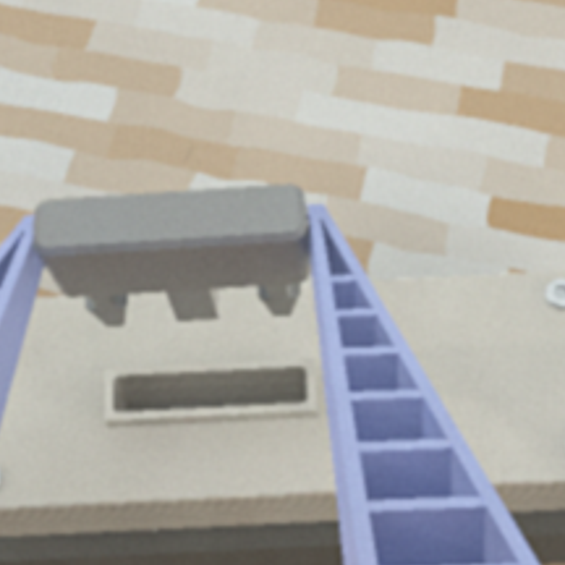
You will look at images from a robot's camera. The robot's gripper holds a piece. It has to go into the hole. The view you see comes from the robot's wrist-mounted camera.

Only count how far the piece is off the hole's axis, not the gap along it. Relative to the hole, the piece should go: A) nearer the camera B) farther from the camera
A
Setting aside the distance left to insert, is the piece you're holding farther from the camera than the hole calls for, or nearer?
Farther
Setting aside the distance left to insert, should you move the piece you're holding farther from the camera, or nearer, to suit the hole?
Nearer
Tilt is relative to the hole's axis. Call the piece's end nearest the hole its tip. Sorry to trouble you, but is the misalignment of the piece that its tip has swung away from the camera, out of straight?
Yes
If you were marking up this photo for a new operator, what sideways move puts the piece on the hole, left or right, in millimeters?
Left, 1 mm
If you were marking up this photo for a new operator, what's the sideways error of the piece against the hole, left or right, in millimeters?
Right, 1 mm
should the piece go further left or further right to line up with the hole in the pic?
further left
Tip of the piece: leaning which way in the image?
Right
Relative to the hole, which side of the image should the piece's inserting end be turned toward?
Left
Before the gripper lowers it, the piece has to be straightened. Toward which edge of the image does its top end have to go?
Right
